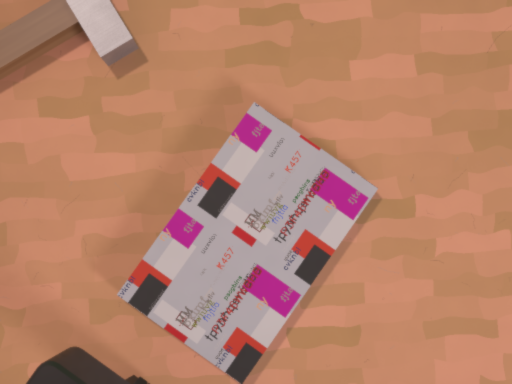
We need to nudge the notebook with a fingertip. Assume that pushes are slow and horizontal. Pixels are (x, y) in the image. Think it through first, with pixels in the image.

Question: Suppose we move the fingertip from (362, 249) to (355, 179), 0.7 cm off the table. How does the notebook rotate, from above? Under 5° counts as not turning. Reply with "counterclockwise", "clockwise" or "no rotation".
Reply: Center of mass: (248, 241)
Looking along the push, its line passes 6.8 cm right of the center of mass.
Pushing on the right turns it counterclockwise.
Answer: counterclockwise
